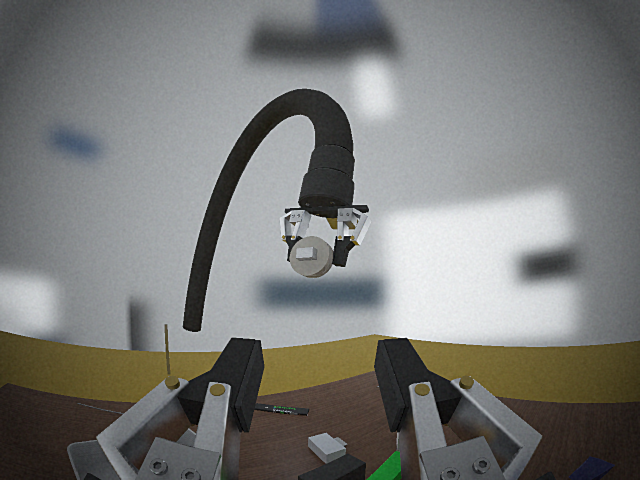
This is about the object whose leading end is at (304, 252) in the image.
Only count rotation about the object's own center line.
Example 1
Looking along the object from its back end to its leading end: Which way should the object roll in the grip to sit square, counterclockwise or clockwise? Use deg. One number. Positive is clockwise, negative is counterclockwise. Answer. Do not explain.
-6
